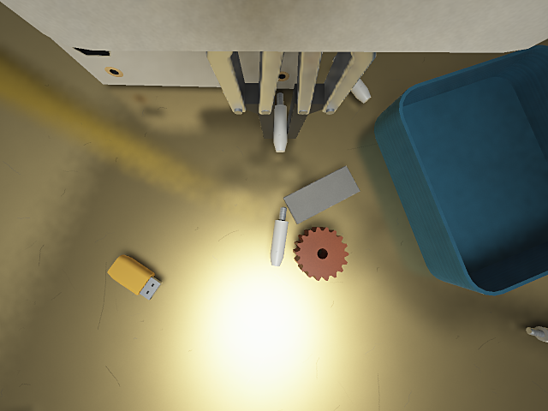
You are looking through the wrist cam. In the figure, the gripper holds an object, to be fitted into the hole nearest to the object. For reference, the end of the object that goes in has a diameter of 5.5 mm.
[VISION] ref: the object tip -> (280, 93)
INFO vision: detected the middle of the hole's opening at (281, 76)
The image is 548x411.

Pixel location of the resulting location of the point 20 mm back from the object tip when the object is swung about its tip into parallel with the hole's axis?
(280, 118)

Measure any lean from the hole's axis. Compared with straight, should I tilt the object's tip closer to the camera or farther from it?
Farther from the camera.

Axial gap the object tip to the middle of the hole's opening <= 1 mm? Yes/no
no

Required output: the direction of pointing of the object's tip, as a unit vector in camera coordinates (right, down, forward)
[0.00, -1.00, 0.00]

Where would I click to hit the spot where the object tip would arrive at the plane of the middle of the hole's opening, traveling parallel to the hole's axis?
(279, 80)

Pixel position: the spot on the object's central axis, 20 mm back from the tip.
(280, 118)

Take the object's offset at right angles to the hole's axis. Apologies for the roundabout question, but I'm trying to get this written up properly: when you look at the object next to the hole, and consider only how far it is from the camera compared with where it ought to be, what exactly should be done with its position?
Move it closer to the camera

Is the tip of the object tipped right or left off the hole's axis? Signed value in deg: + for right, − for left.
1
